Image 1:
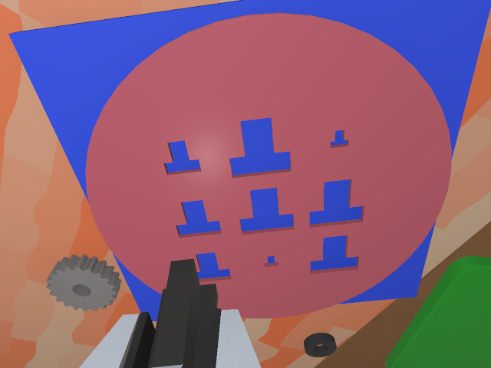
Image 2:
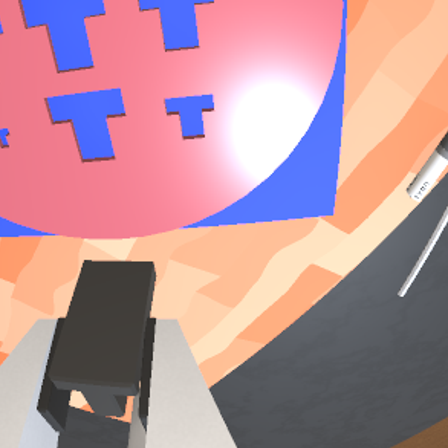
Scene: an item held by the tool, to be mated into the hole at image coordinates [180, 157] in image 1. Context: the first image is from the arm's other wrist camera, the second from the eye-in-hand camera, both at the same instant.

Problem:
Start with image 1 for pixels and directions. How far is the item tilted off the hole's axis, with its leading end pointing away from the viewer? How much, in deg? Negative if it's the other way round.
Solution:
1
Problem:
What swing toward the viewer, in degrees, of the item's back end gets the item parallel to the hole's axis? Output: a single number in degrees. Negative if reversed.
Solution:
-1
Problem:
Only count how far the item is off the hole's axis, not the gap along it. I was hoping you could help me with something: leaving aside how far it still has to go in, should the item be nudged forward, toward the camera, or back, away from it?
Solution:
back
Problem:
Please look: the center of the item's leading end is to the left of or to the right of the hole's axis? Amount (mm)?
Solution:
14 mm right
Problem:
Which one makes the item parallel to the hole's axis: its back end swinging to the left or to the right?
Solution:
Left
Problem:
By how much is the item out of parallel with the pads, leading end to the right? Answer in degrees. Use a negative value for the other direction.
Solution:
-4
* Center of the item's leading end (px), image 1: [187, 277]
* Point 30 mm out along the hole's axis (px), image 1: [171, 187]
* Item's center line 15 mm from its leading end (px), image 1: [182, 317]
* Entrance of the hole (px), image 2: [191, 118]
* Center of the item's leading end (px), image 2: [124, 282]
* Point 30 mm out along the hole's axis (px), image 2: [189, 156]
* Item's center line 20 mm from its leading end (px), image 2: [110, 347]
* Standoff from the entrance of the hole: 87 mm
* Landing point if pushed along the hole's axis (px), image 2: [154, 122]
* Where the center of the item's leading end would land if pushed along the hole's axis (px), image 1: [207, 154]
